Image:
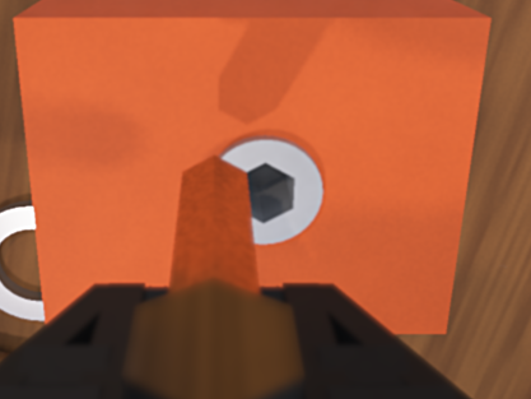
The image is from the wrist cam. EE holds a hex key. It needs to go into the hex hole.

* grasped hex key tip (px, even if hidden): (214, 186)
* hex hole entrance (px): (264, 193)
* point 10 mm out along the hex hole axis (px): (270, 231)
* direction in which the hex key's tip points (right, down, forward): [0.00, -0.30, 0.95]
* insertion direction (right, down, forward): [0.00, -0.30, 0.95]
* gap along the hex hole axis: 10 mm
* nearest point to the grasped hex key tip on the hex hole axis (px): (270, 230)
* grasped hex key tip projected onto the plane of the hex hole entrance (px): (214, 153)
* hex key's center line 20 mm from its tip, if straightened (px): (214, 288)
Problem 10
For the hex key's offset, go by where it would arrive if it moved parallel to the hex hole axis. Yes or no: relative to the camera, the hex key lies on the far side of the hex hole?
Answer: No
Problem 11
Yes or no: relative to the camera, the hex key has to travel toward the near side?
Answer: No
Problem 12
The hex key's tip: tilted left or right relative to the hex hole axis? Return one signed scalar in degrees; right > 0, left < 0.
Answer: 0
